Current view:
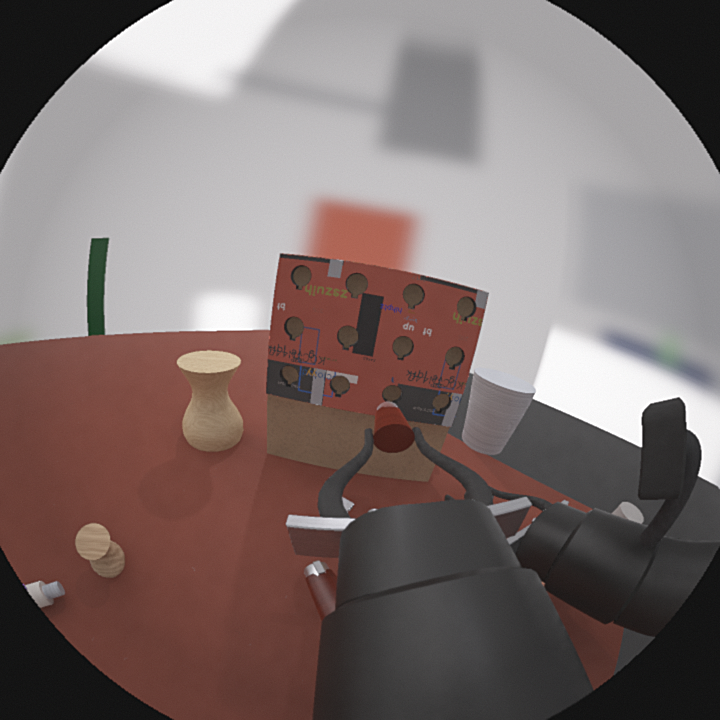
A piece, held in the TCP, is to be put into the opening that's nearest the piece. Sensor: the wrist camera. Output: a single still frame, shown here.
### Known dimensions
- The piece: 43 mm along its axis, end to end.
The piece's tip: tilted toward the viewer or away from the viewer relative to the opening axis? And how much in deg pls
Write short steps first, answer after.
If it were straight, the piece would be seen about 27° from end-on
It's seen about 26° from end-on
Its rear end leans 27 - 26 = 1° toward the viewer, so its tip points away from the viewer
Answer: 1° away
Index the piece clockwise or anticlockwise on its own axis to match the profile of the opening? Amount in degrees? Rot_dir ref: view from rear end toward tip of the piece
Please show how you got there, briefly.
Across its tip, its midline runs from (377, 411) to (397, 411)
Matched to the opening, that would run from (377, 409) to (397, 412)
So it's rolled about 10° anticlockwise
Answer: 10° clockwise
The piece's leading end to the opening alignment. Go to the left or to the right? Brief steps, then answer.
Tip at (387, 411), opening at (392, 394)
Gap along the axis ≈ 30.4 mm
Pushed straight in, it lands at (385, 396)
Its miss has a component of 6.5 px to the left
Scale that way ≈ 1.1 px/mm
Offset = 6.5 / 1.1 = 5.9 mm
Answer: right
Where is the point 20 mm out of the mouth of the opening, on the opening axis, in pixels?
(393, 403)
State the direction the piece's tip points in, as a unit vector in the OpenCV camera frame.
[0.00, -0.23, 0.97]
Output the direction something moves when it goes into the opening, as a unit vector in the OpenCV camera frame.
[0.06, -0.26, 0.96]
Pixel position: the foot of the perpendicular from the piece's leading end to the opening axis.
(394, 409)
